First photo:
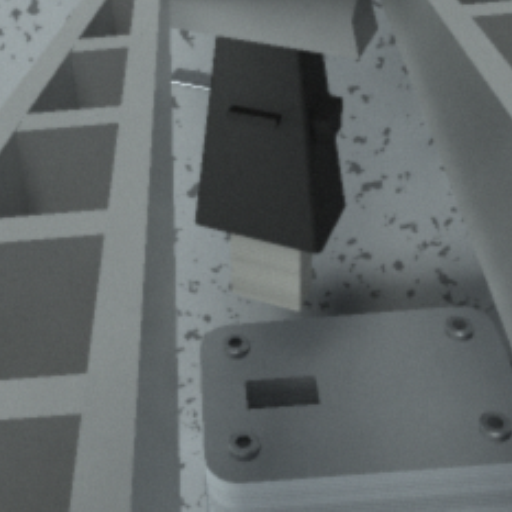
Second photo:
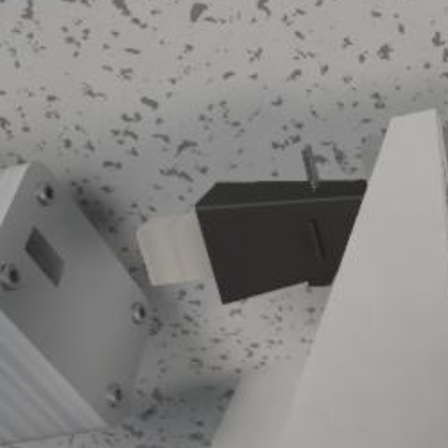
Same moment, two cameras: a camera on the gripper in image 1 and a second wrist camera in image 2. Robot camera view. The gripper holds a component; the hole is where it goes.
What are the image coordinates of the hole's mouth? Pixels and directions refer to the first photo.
(281, 392)
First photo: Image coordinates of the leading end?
(272, 292)
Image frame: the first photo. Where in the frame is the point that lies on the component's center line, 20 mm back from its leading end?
(270, 162)
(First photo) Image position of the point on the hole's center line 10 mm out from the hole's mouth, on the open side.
(277, 334)
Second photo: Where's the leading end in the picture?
(149, 253)
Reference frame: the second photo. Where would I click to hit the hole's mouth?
(45, 257)
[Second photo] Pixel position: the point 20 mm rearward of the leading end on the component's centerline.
(265, 236)
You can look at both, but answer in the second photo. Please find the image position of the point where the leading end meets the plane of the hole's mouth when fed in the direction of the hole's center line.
(37, 274)
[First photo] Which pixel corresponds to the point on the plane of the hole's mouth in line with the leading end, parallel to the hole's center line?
(282, 415)
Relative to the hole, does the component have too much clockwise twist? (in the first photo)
Yes.
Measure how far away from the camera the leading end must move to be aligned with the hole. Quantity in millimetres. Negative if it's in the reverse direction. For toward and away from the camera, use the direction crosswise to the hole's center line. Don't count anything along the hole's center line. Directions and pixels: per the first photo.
4.3
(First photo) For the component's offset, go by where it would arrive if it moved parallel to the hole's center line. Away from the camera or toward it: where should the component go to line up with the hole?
Away from it
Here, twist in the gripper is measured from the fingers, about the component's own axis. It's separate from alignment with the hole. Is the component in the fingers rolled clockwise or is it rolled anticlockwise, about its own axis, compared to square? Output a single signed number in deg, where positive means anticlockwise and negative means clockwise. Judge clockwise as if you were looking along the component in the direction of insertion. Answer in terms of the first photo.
-25
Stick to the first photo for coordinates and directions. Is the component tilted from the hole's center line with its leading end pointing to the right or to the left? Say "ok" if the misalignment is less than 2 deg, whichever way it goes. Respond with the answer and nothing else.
left
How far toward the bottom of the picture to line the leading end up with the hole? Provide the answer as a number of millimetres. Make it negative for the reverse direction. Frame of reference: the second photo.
-2.6
